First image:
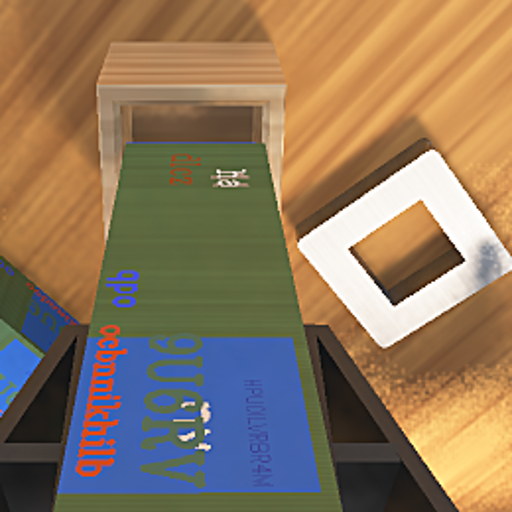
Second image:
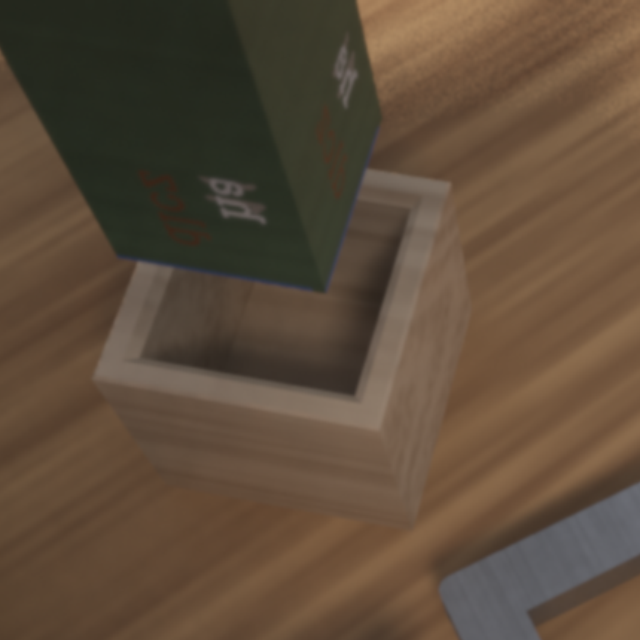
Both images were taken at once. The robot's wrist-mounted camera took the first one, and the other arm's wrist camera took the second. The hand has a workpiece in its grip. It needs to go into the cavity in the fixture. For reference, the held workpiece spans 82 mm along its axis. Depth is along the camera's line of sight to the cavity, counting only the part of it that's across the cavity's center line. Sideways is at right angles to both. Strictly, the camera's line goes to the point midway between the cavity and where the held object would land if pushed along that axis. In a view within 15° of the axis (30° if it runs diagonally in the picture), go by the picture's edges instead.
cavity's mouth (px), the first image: (191, 174)
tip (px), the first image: (195, 205)
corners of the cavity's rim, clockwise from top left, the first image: (119, 107), (263, 107), (258, 237), (125, 237)
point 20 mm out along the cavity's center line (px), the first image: (191, 221)
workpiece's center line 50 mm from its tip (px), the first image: (196, 386)
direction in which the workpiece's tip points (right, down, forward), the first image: [0.00, -0.48, 0.87]
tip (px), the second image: (254, 188)
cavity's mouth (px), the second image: (276, 275)
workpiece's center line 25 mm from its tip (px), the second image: (192, 24)
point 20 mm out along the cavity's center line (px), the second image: (236, 172)
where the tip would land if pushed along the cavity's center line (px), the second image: (285, 269)
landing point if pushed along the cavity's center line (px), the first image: (195, 169)

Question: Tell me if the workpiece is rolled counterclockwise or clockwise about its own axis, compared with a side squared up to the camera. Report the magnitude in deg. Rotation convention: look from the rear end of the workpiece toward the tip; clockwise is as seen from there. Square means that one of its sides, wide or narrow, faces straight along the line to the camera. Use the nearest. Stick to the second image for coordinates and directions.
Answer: clockwise, 34 degrees

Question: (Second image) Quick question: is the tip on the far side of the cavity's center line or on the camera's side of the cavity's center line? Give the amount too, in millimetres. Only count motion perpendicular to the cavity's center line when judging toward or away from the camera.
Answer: far side, 0.4 mm

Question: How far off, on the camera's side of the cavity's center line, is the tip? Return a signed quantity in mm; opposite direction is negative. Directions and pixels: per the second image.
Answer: -0.4

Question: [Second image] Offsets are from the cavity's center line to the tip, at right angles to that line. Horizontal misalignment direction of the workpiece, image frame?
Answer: right

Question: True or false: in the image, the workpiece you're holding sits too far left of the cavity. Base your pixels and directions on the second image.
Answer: False

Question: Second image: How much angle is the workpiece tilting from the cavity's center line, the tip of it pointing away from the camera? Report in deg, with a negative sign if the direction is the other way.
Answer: 0

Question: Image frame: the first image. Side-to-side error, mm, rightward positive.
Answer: 0.7 mm

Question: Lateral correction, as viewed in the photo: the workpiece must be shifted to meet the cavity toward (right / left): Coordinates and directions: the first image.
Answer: Left
